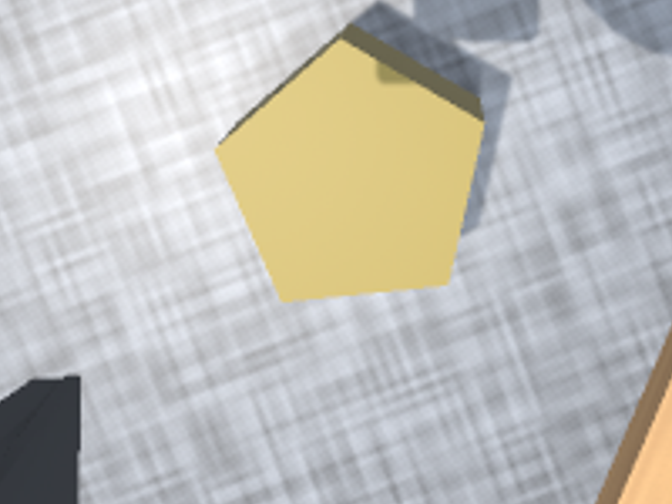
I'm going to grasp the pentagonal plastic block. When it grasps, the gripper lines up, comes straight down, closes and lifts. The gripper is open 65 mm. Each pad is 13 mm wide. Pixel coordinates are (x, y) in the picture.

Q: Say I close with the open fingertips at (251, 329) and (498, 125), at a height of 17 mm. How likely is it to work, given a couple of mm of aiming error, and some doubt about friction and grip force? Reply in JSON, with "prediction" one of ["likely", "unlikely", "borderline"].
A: {"prediction": "borderline"}
